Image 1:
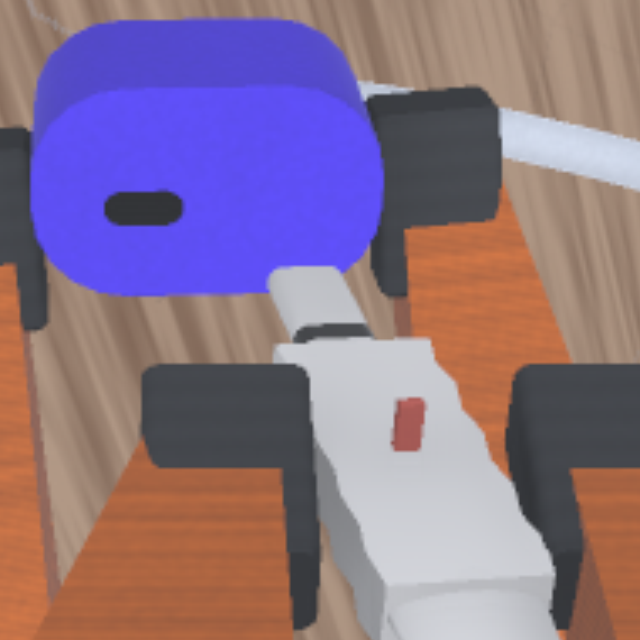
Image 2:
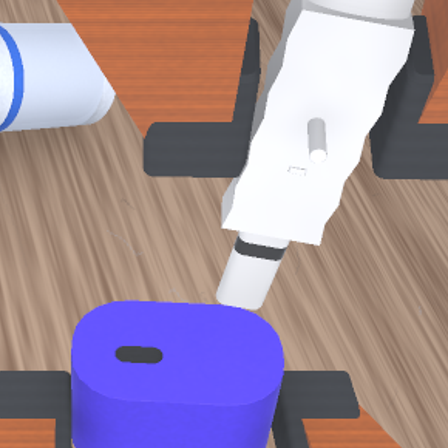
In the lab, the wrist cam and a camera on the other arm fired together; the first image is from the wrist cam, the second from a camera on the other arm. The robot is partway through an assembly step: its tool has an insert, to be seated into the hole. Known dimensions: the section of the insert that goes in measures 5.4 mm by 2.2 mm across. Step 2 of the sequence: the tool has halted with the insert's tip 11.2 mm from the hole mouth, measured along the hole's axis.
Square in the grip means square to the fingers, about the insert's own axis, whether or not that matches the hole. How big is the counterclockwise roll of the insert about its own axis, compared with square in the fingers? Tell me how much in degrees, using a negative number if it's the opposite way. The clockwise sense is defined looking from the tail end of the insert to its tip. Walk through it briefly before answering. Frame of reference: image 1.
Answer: Across its tip, its midline runs from (266, 281) to (340, 278)
Square in the fingers, that would run from (266, 282) to (341, 276)
So it's rolled about 3° clockwise
Final answer: -3
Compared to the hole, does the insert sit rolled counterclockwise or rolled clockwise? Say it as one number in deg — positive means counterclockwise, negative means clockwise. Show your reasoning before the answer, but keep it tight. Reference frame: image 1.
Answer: Across its tip, its midline runs from (266, 281) to (340, 278)
Matched to the hole, that would run from (266, 282) to (341, 276)
So it's rolled about 3° clockwise
Final answer: -3
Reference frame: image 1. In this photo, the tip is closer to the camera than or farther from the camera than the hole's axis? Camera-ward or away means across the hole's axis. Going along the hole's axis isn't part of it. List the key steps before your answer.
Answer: Image 1: tip at (303, 279), hole at (144, 208)
Image 2: tip at (238, 300), hole at (138, 354)
Let g be the gap along the axis, d the offset away from image 1's camera, and s the offset to the right in image 1
s ≈ 10.6 mm
In image 1 it looks 5.8 mm out along the axis: 0.39 g + 0.92 d - 0.08 s = 5.8
In image 2 it looks 7.0 mm out along the axis: 0.66 g - 0.74 d + 0.13 s = 7.0
Solving: g = 11.3 mm, d = 2.5 mm
Final answer: Farther
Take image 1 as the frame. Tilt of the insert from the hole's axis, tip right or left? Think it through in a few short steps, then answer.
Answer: Tip at (303, 279)
30 mm back along its center line: (423, 522)
If it were straight, that would be at (354, 501)
The difference has a component of 65.7 px right
At about 17.4 px/mm, that's 65.7 / 17.4 = 3.8 mm
Its tail end leans asin(3.8 / 30) = 7° that way, so its tip points left
Final answer: Left
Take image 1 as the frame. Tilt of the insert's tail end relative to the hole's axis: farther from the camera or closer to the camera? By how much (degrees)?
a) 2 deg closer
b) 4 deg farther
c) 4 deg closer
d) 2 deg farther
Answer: b
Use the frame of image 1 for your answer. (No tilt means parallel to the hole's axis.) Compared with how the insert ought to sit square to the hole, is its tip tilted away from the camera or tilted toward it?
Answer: Toward it
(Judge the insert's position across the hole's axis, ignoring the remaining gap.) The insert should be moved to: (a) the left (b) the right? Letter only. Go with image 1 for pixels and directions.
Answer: a
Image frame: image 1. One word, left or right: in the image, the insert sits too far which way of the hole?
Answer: right
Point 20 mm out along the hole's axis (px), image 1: (152, 327)
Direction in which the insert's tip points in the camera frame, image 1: [-0.19, -0.45, 0.87]
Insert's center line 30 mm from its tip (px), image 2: (323, 88)
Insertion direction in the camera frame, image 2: [0.01, 0.69, 0.72]
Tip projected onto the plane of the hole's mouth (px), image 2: (227, 364)
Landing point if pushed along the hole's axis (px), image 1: (289, 216)
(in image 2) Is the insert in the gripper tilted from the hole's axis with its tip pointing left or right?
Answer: Left
